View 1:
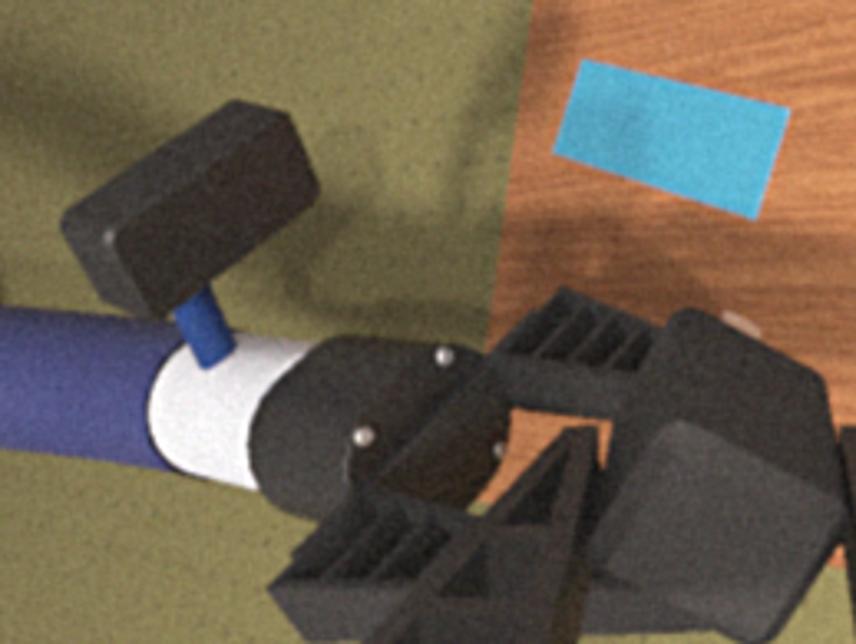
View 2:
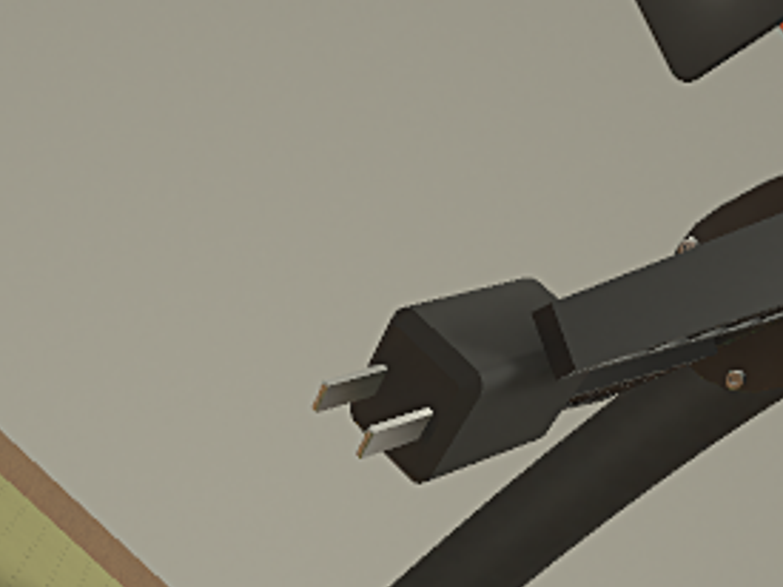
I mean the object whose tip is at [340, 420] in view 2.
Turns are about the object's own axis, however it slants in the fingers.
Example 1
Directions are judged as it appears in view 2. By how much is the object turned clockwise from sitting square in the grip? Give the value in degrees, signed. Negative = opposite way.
-30

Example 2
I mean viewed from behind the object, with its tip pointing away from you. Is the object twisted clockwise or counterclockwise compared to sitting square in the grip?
clockwise

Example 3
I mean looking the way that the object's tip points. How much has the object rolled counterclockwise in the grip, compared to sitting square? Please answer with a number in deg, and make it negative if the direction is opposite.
-30
